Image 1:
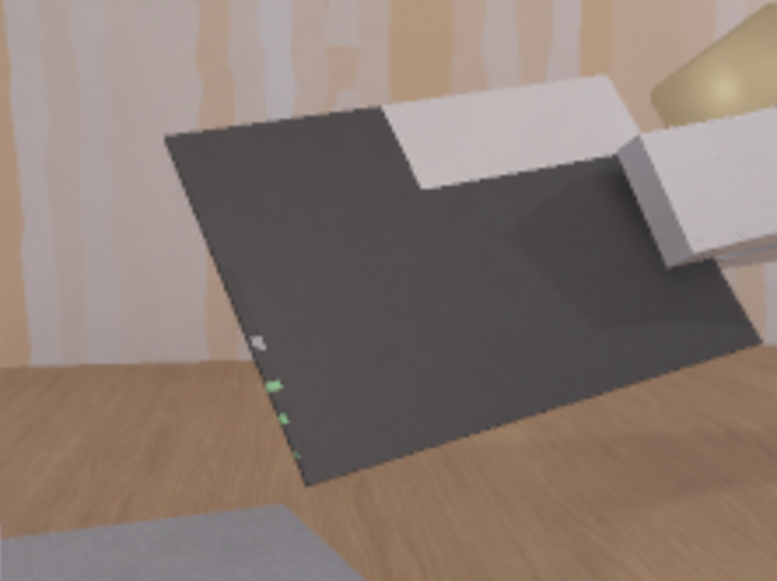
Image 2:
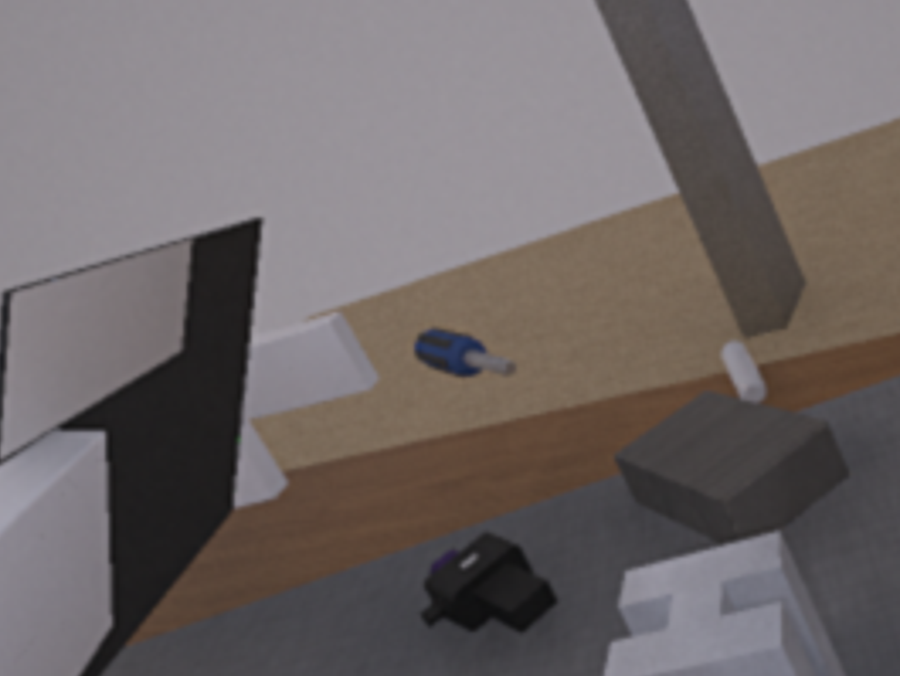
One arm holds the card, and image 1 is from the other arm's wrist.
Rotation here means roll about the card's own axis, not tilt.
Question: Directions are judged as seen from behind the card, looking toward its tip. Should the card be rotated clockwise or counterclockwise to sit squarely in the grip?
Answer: Counterclockwise
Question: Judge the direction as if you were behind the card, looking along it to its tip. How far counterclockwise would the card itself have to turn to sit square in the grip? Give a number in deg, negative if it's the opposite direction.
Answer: 6
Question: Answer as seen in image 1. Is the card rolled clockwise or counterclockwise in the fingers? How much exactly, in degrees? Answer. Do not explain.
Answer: 6° counterclockwise
